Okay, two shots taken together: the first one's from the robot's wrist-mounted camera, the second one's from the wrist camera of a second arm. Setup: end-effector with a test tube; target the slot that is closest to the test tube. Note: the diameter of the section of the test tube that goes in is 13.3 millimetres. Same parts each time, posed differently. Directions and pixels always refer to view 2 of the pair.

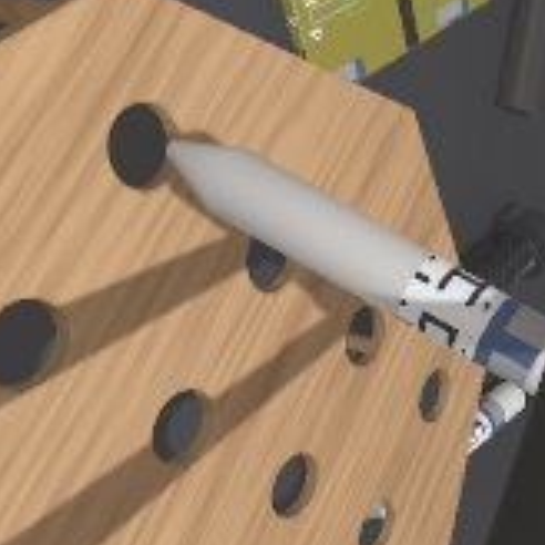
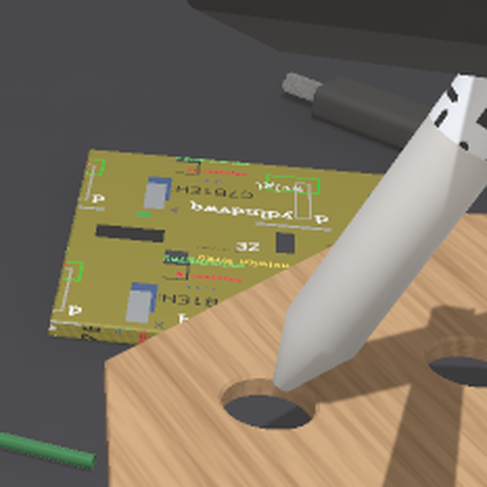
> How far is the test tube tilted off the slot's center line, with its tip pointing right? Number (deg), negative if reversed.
-25.1
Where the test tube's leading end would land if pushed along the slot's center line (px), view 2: (280, 389)

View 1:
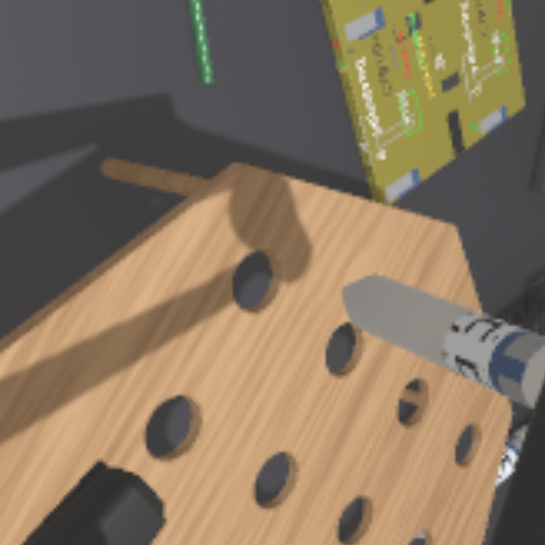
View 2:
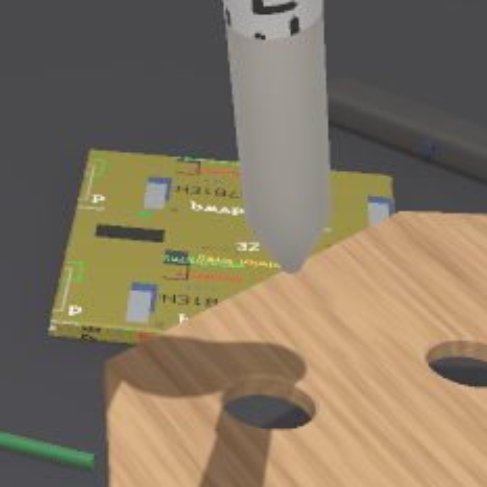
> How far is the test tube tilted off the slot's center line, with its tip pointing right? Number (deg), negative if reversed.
8.5
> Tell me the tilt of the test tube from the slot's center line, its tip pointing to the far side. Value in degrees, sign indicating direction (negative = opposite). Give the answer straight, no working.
17.7
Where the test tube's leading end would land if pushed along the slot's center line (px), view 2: (274, 383)

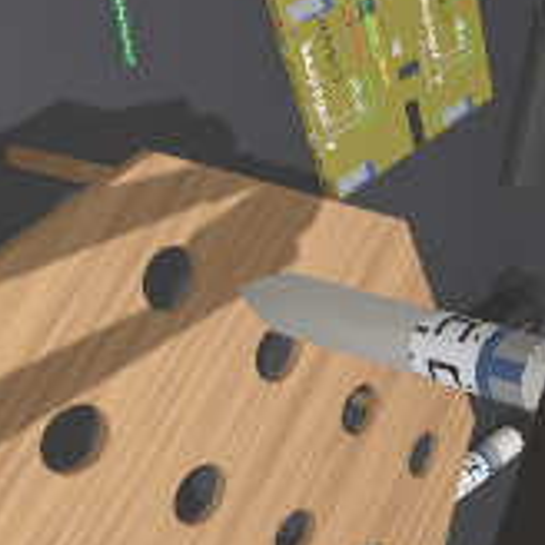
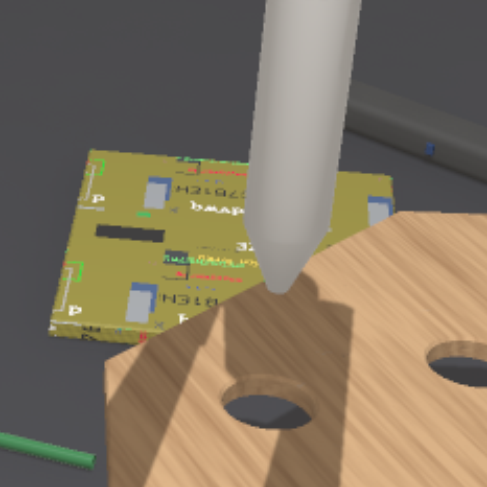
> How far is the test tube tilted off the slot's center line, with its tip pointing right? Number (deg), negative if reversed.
1.0
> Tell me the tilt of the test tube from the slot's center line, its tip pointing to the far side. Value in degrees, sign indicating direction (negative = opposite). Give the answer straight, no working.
0.9
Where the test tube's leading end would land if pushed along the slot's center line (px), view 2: (262, 394)
